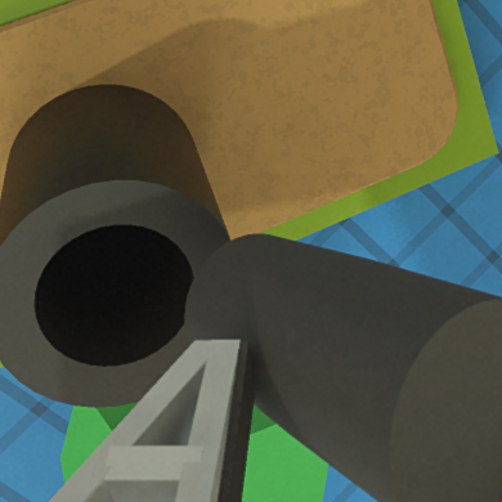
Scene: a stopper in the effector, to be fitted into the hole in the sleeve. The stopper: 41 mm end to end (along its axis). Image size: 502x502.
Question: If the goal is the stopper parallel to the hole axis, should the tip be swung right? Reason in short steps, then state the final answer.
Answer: Tip at [250, 304]
30 mm back along its center line: [406, 381]
If it were straight, that would be at [312, 471]
The difference has a component of 114.3 px right
At about 11.32 px/mm, that's 114.3 / 11.32 = 10.1 mm
Its back end leans asin(10.1 / 30) = 20° that way, so its tip points left
Final answer: Yes

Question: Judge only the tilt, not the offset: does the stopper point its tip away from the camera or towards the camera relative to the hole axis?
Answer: Away
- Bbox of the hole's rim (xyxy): [34, 224, 194, 366]
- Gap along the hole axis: 10.1 mm
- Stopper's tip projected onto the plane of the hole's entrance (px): [236, 265]
